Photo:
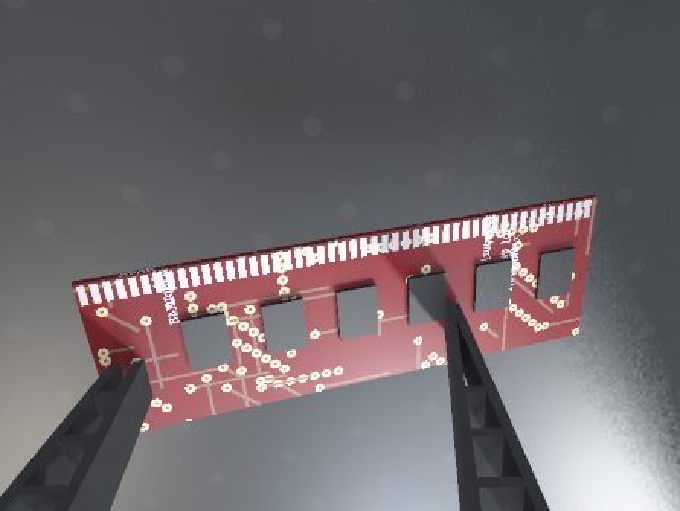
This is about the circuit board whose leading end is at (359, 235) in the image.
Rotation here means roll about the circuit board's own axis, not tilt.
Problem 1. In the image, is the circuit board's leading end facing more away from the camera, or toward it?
Toward

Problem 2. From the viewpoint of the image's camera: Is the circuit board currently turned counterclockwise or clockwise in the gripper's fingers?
Counterclockwise
